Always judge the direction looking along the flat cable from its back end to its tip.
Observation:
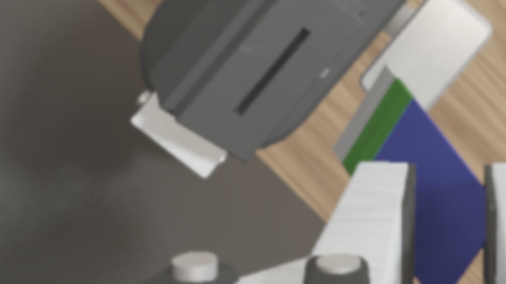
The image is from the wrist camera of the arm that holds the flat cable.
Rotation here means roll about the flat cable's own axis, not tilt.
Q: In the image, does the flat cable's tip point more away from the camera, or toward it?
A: away
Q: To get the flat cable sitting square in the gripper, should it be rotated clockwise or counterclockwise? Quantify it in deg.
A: counterclockwise, 35.6 deg
